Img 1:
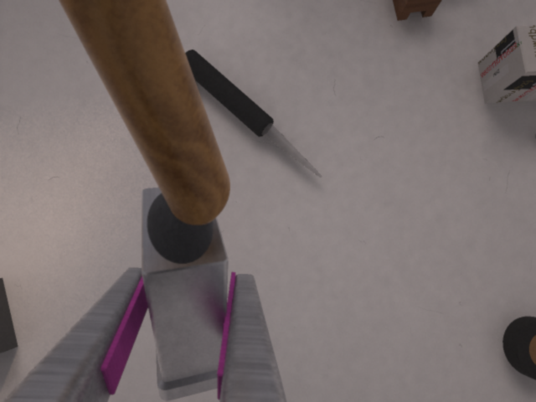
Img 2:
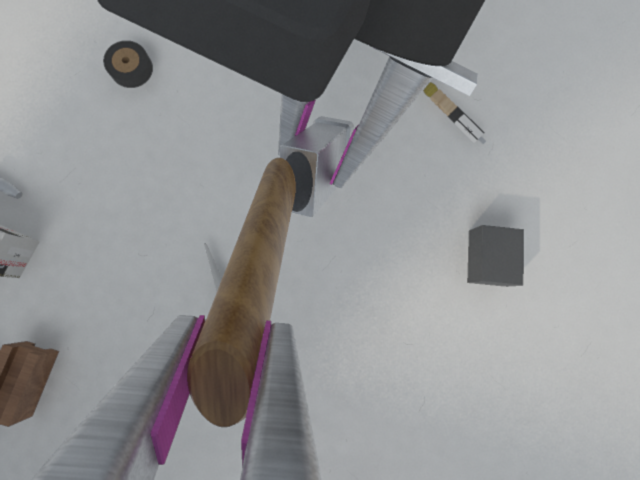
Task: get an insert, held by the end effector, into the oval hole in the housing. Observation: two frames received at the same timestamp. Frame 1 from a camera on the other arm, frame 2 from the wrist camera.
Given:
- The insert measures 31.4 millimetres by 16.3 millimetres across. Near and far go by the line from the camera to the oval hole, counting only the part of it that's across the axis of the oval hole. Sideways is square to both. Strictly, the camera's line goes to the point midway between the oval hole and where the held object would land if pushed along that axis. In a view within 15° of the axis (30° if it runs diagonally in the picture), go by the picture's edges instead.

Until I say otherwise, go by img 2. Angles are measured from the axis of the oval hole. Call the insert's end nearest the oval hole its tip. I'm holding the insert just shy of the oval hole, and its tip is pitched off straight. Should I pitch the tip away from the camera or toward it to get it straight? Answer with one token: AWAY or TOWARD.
TOWARD
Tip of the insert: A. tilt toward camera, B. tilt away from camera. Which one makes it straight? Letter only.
A
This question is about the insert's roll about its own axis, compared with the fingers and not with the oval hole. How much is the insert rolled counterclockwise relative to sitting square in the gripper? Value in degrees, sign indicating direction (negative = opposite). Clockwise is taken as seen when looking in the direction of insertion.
-1
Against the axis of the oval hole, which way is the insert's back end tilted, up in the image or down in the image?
Down
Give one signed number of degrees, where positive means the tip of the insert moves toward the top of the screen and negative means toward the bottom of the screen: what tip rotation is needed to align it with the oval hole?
-14
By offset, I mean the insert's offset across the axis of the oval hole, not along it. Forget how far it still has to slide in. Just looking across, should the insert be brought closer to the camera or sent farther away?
closer
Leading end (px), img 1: (199, 188)
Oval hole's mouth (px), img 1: (180, 220)
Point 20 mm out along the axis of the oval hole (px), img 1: (174, 153)
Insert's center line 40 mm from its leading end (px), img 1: (123, 16)
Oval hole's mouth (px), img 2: (296, 182)
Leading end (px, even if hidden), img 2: (278, 188)
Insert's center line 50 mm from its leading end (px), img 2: (262, 245)
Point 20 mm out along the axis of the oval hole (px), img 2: (279, 198)
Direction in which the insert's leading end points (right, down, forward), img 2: [0.03, -0.54, 0.84]
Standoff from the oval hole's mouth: 9.5 mm
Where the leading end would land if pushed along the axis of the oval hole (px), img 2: (286, 181)
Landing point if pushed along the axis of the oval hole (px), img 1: (200, 217)
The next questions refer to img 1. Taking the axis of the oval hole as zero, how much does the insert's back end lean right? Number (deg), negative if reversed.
-18
